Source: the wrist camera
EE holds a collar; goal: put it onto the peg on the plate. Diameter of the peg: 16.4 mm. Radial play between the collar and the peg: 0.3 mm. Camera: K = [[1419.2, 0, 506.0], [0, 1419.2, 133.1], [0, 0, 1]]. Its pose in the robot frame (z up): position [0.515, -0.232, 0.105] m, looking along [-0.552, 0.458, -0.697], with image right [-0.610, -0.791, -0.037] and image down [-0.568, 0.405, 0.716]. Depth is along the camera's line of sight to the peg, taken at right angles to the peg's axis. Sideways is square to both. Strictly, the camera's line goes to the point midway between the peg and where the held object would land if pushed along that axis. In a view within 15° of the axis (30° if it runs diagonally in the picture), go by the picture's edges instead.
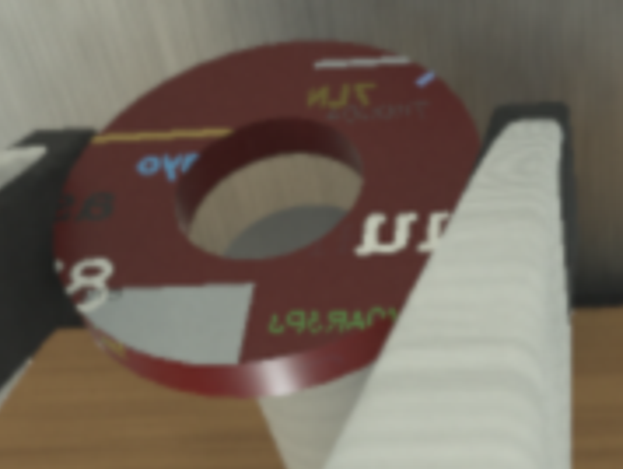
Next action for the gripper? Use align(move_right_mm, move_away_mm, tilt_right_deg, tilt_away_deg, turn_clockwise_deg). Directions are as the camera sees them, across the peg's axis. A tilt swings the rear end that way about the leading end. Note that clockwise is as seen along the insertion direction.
align(0.1, 0.0, 0, 0, 0)
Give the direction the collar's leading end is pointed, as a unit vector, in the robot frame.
[-0.86, 0.52, 0.00]
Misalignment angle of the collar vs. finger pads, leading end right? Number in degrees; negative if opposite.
0
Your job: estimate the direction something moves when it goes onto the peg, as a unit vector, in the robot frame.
[-0.86, 0.52, 0.00]
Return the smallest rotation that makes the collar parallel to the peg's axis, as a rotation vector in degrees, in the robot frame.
[0, 0, 0]
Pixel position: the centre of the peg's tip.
(298, 269)
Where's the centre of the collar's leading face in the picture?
(281, 222)
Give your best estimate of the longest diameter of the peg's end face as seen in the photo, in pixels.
174 px
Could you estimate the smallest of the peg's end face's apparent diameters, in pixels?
129 px
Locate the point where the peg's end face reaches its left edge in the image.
(215, 298)
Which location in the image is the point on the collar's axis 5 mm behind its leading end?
(268, 185)
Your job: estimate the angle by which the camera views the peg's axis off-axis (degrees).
42 degrees
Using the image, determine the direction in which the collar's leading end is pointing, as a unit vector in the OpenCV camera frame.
[0.11, 0.70, 0.71]
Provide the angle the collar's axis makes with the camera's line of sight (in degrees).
44 degrees
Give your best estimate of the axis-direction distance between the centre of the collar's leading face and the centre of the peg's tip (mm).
6.9 mm
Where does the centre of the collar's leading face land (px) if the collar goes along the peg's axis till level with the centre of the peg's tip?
(297, 269)
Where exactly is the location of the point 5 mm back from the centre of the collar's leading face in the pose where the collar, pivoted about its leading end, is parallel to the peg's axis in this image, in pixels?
(268, 185)
